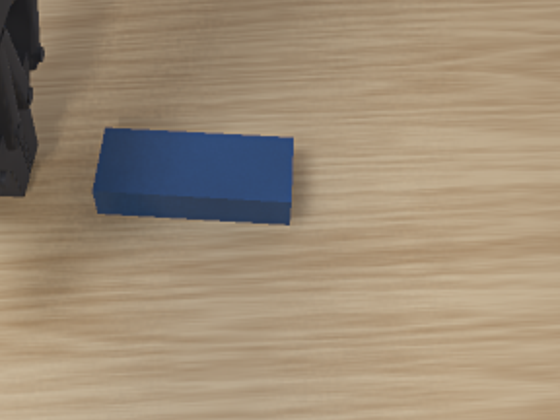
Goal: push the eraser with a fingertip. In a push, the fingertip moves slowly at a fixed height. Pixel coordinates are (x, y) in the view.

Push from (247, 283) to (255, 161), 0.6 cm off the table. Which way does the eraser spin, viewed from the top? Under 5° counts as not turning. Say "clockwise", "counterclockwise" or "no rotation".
counterclockwise
